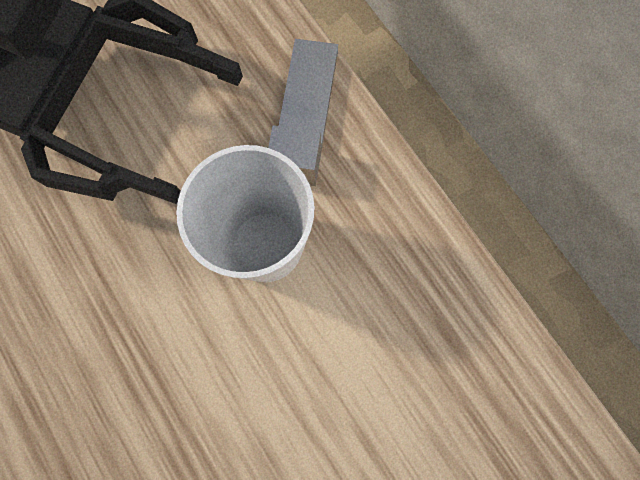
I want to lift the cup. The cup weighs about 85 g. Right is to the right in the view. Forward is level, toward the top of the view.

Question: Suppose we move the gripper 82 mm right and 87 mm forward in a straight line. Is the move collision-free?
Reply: Yes
